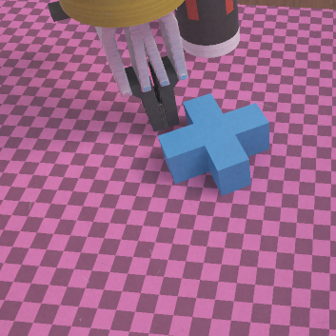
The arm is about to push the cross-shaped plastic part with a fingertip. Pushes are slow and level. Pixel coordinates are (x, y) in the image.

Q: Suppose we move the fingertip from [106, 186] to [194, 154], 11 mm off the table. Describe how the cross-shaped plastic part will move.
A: It slides along with almost no turn.

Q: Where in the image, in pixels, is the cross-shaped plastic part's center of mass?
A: [216, 142]

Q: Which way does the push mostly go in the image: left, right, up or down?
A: right
